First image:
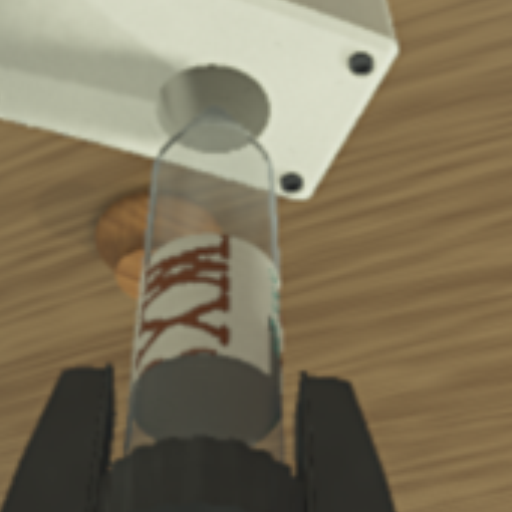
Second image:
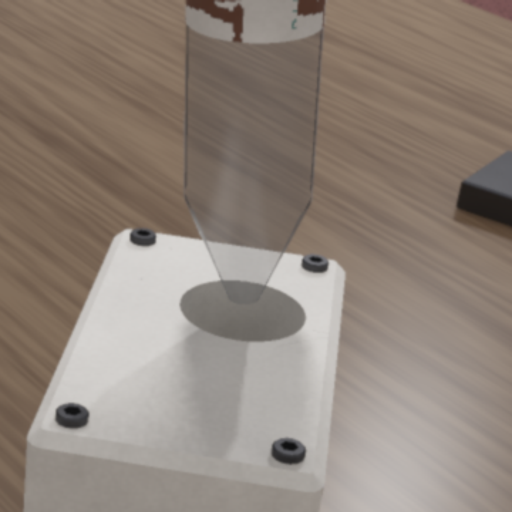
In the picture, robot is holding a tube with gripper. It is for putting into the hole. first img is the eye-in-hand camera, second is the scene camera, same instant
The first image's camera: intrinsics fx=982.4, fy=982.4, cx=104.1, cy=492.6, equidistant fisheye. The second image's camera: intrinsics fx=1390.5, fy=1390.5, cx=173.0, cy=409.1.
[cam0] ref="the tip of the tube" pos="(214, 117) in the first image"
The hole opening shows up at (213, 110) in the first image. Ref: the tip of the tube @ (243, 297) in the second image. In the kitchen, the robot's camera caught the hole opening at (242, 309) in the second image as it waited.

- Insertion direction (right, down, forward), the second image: [-0.10, 0.84, 0.53]
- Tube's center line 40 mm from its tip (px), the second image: (253, 55)
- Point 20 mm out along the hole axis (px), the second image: (258, 196)
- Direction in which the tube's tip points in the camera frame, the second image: [-0.01, 0.83, 0.55]

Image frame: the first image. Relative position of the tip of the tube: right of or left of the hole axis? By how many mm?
Right, 0.3 mm
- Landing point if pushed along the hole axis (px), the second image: (242, 308)

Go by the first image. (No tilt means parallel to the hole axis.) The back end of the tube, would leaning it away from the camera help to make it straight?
Yes

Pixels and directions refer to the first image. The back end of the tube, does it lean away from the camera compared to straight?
No

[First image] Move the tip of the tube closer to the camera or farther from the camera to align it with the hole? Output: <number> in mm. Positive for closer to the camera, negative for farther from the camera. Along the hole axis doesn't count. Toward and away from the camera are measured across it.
0.0
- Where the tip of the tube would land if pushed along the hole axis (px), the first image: (215, 110)
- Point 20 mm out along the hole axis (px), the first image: (211, 183)

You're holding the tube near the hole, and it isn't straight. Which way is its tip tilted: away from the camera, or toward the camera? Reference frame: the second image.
away

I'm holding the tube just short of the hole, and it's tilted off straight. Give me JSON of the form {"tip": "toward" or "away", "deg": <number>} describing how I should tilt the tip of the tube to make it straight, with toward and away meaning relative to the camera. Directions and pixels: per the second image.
{"tip": "toward", "deg": 1.6}
